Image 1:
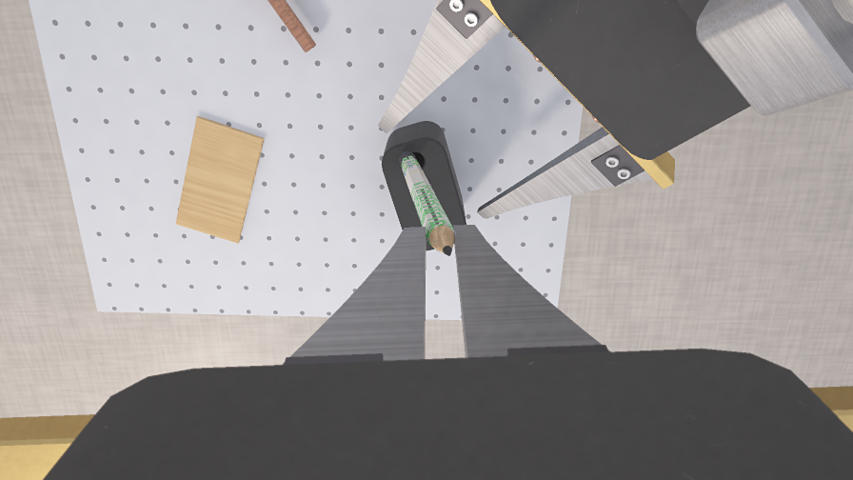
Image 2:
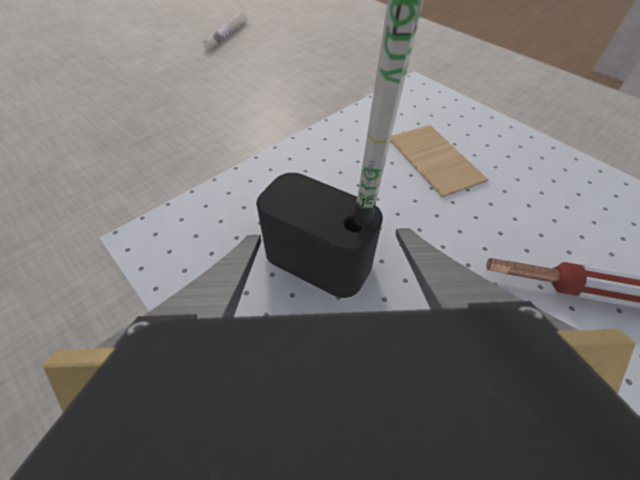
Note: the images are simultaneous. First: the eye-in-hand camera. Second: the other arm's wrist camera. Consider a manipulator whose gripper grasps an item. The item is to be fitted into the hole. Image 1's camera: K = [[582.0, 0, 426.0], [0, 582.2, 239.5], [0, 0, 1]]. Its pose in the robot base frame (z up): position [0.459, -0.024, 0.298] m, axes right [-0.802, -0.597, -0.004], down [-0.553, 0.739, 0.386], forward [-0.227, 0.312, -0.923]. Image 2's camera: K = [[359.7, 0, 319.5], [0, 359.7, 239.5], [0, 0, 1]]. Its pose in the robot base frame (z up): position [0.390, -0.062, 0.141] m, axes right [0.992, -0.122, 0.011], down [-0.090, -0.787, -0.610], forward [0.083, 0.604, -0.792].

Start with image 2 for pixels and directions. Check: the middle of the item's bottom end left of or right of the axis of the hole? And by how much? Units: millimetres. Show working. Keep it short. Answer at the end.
Leading end at [362, 220], hole at [354, 223]
Gap along the axis ≈ 0.6 mm
Pushed straight in, it lands at [362, 220]
Its miss has a component of 7.8 px right
Scale that way ≈ 2.2 px/mm
Offset = 7.8 / 2.2 = 3.5 mm
So: right, 3.5 mm

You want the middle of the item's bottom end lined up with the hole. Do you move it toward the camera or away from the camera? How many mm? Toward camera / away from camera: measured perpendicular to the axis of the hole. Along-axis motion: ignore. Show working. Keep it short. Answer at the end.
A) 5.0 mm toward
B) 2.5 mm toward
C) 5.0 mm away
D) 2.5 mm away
Image 2: leading end at [362, 220], hole at [354, 223]
Image 1: leading end at [407, 159], hole at [415, 161]
Let g be the gap along the axis, d the offset away from image 2's camera, and s the offset to the right in image 2
s ≈ 3.5 mm
In image 2 it looks 2.2 mm out along the axis: 0.65 g + 0.76 d - 0.01 s = 2.2
In image 1 it looks -4.2 mm across the axis (right is positive): -0.75 d - 0.66 s = -4.2
Solving: g = 0.5 mm, d = 2.5 mm
So: B

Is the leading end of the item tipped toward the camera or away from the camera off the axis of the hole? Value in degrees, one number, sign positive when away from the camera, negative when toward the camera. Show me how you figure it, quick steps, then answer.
Leading end at [362, 220]
50 mm back along its center line: [378, 140]
If it were straight, that would be at [377, 125]
The difference has a component of 12.7 px toward the camera
At about 1.77 px/mm, that's 12.7 / 1.77 = 7.2 mm
Its tail end leans asin(7.2 / 50) = 8° that way, so its leading end points away from the camera
So: +8
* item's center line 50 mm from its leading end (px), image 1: [415, 178]
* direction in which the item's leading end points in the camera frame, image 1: [-0.10, -0.29, 0.95]
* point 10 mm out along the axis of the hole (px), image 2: [356, 209]
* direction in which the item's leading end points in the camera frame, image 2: [0.00, 0.49, 0.87]
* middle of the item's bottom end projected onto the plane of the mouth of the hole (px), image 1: [407, 158]

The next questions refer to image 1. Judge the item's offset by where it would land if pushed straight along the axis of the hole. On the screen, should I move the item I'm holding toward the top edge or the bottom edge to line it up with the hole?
bottom

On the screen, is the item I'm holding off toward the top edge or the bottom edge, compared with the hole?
top

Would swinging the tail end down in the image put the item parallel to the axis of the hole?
yes

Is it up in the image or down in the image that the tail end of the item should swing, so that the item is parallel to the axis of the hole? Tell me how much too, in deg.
down, 6 deg

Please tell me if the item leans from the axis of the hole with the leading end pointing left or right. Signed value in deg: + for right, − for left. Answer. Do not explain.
-6
